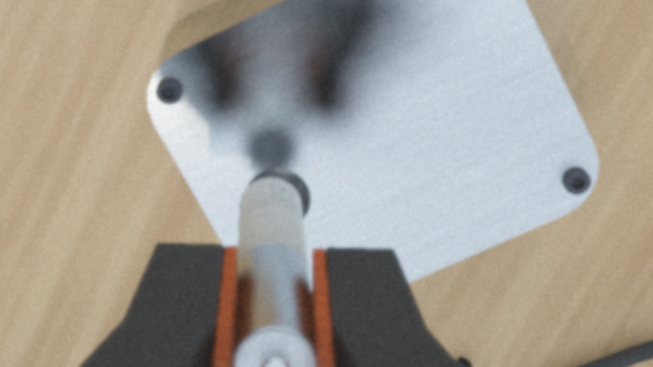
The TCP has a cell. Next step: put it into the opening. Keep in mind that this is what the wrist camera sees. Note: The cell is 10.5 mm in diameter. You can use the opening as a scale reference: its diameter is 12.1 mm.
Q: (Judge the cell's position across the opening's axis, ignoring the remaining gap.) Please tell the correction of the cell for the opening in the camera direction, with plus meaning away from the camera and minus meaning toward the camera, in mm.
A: +4.3 mm
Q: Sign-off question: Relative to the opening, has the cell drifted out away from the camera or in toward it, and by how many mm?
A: In toward the camera, 4.3 mm
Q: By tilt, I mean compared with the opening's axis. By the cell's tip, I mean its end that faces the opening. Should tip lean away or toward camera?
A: toward
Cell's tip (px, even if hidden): (270, 205)
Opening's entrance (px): (277, 199)
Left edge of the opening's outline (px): (244, 199)
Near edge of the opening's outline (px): (277, 168)
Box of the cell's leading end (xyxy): [240, 177, 300, 233]
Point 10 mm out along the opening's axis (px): (277, 228)
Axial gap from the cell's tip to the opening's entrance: 10.3 mm
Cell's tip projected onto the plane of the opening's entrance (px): (270, 177)
